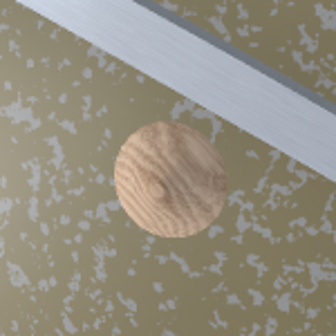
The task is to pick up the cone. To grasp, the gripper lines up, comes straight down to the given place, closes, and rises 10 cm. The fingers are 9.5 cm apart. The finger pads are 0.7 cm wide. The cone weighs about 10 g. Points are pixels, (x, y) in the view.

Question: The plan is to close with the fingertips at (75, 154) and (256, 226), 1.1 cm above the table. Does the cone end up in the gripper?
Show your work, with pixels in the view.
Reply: Way in: clear.
The fingers overlap it by 0.7 cm from their tips.
They meet a corner or a slope.
That's too steep for friction to hold.
Answer: No.
